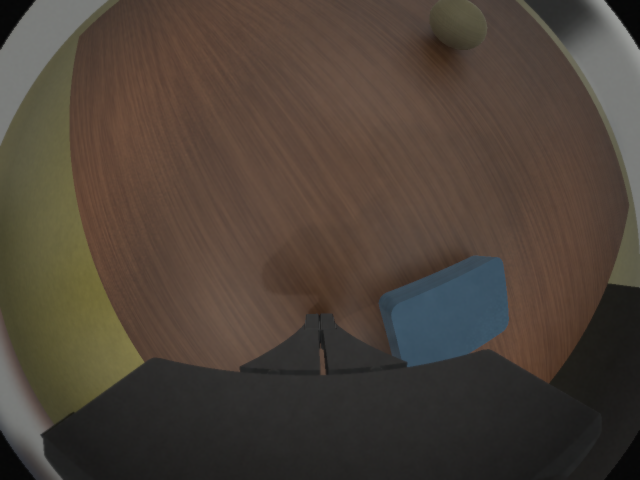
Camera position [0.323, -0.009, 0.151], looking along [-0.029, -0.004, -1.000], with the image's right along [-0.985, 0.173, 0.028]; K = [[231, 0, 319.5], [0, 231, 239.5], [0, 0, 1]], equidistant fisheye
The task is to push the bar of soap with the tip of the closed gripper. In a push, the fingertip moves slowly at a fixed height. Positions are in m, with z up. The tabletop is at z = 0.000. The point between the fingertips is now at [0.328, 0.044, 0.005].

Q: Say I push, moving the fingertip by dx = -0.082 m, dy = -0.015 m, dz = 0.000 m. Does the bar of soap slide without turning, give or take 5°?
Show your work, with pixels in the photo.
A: The push goes from [319, 322] to [430, 277].
In the photo, it goes mostly right.
The center of mass is at [450, 314]. Projected to the push's height, it's at [444, 311].
The push's line passes above the center of mass.
Pushing right, above the center of mass, turns it clockwise.
Answer: No.
